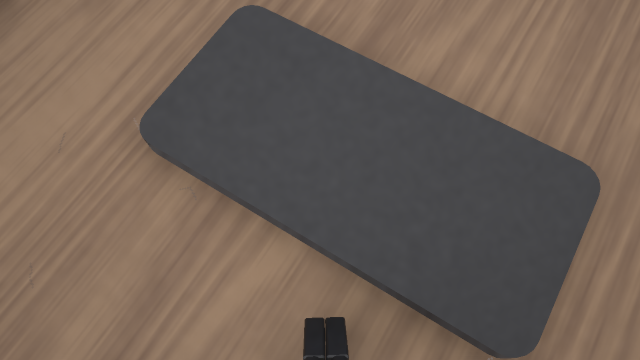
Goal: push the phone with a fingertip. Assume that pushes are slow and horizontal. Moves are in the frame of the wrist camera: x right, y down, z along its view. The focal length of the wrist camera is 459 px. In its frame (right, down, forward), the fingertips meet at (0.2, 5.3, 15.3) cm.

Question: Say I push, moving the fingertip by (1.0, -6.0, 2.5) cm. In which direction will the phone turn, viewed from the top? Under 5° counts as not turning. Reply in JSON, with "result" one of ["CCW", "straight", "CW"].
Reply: {"result": "straight"}
